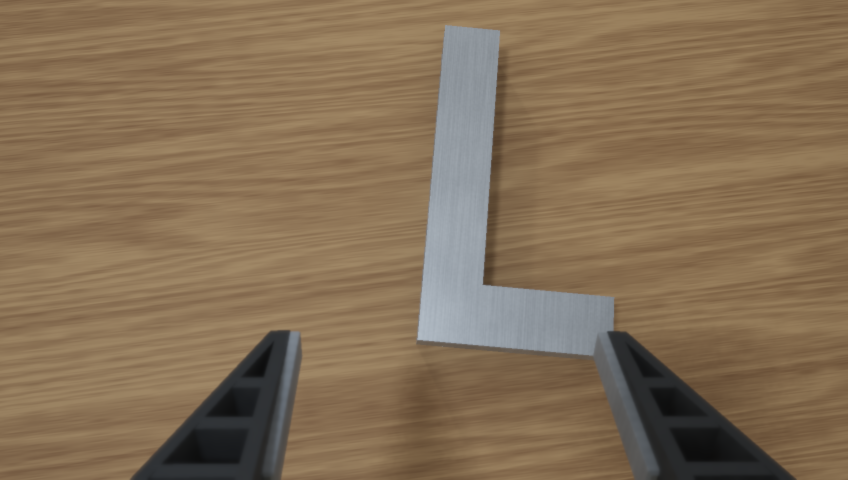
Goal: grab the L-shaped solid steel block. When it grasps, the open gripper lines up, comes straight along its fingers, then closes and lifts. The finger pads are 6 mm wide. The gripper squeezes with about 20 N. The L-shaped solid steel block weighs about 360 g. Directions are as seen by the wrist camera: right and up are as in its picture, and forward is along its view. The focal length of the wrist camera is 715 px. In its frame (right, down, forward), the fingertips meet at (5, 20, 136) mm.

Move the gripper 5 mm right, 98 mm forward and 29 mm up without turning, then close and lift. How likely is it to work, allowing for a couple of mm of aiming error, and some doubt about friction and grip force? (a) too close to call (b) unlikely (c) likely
c

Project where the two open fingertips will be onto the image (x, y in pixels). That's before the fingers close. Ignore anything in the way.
(368, 212) and (539, 213)

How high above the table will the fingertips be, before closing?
9 mm

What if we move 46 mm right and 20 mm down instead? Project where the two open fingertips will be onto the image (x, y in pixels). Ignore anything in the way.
(543, 450) and (832, 449)

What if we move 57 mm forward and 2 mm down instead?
(337, 318) and (544, 319)

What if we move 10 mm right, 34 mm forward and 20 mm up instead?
(368, 238) and (603, 240)
